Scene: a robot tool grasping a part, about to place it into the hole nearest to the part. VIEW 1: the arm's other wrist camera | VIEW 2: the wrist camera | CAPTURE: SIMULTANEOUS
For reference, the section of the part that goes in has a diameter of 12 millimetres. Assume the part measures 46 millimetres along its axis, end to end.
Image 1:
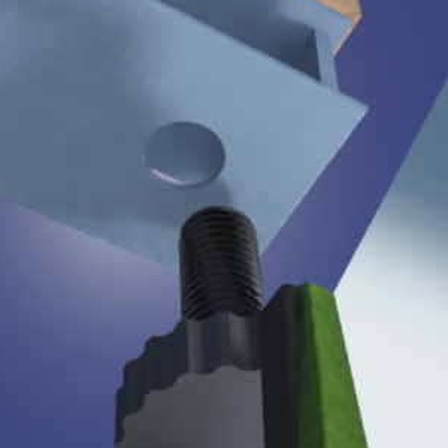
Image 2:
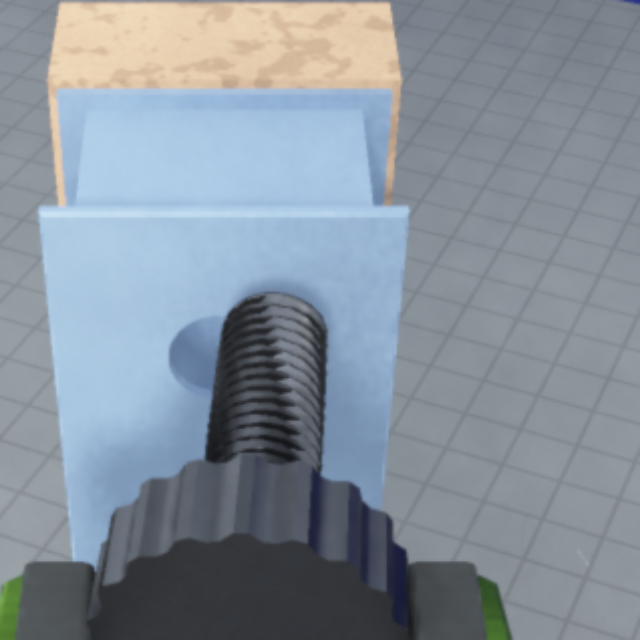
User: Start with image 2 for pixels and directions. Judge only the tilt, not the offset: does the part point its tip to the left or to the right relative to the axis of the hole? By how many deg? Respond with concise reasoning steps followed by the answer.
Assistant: Tip at (274, 333)
30 mm back along its center line: (257, 523)
If it were straight, that would be at (280, 523)
The difference has a component of 22.8 px to the left
At about 10.41 px/mm, that's 22.8 / 10.41 = 2.2 mm
Its rear end leans asin(2.2 / 30) = 4° that way, so its tip points to the right
Answer: right, 4 degrees
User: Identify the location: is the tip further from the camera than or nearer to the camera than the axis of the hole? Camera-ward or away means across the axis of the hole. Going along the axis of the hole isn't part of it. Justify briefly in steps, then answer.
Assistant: Image 2: tip at (274, 333), hole at (220, 358)
Image 1: tip at (217, 237), hole at (184, 156)
Let g be the gap along the axis, d the offset away from image 2's camera, and s the offset to the right in image 2
s ≈ 6.1 mm
In image 2 it looks -2.7 mm out along the axis: 0.61 g + 0.79 d - 0.02 s = -2.7
In image 1 it looks 11.7 mm out along the axis: 0.57 g - 0.36 d + 0.74 s = 11.7
Solving: g = 7.1 mm, d = -8.7 mm
Answer: nearer
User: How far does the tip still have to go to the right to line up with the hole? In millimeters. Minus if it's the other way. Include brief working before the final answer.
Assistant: Tip at (274, 333), hole at (220, 358)
Gap along the axis ≈ 7.1 mm
Pushed straight in, it lands at (273, 295)
Its miss has a component of 53.3 px to the right
Scale that way ≈ 8.74 px/mm
Offset = 53.3 / 8.74 = 6.1 mm
Answer: -6.1
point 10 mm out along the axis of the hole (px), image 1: (183, 197)
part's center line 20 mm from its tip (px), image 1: (223, 320)
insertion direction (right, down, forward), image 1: [0.00, -0.71, 0.70]
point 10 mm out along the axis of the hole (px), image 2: (220, 413)
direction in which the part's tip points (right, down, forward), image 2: [0.07, -0.71, 0.70]
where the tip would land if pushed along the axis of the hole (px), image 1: (217, 208)
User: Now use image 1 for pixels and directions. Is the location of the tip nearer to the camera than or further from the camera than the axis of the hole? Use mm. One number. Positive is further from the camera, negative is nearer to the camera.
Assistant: 9.5
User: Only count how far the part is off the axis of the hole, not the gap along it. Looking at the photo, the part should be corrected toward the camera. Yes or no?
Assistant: Yes
